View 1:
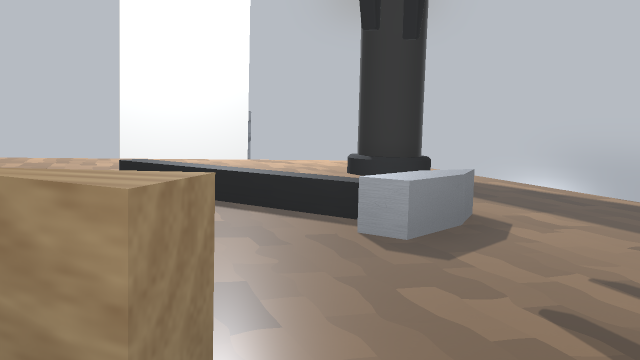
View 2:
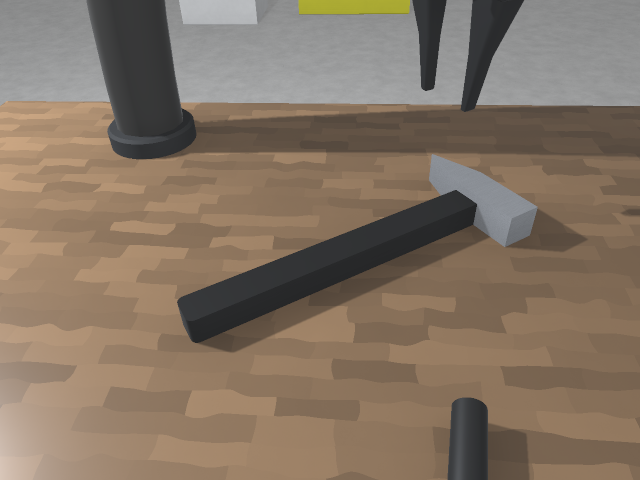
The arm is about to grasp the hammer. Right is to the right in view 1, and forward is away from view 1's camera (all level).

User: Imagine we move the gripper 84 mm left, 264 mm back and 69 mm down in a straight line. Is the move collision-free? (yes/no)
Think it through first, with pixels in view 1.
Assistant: Path of the gripper's tip: [391, 35] to [57, 223]
Height above the table: 105 mm to 35 mm
After 254 mm, a finger hits the triangular block at [80, 171].
Answer: no
